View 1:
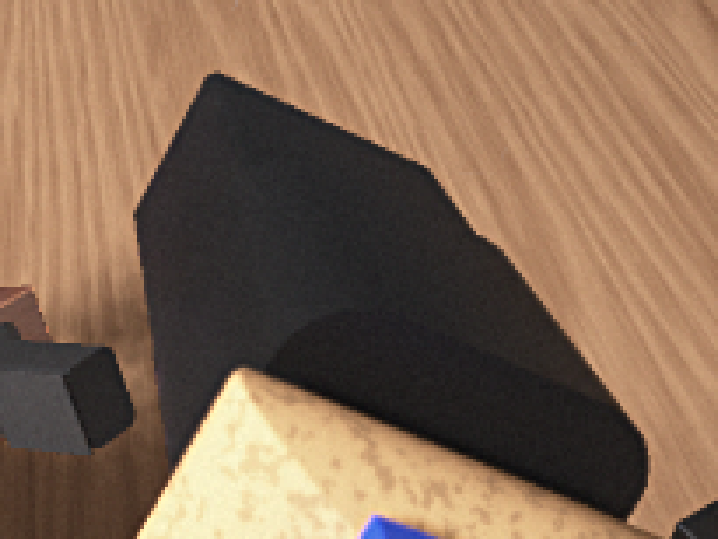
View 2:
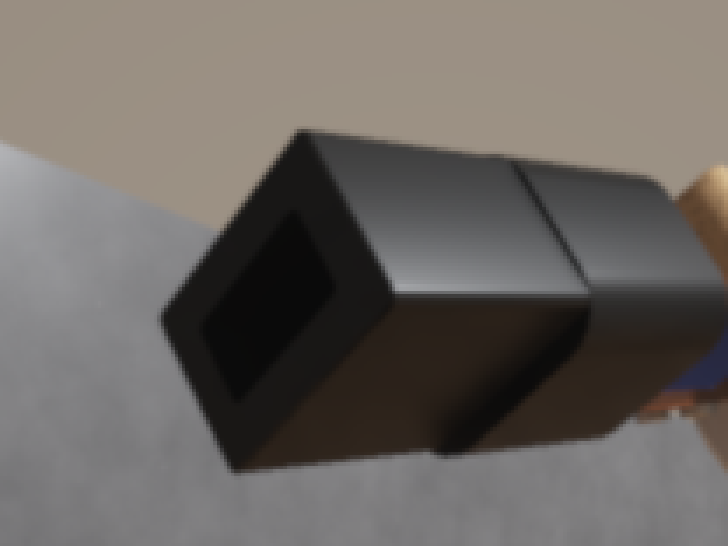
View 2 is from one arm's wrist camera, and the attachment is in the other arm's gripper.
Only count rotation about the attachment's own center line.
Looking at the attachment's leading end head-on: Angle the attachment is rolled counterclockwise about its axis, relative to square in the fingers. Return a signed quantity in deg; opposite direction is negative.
28
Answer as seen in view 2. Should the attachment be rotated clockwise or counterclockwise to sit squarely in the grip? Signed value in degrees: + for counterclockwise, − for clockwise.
-28
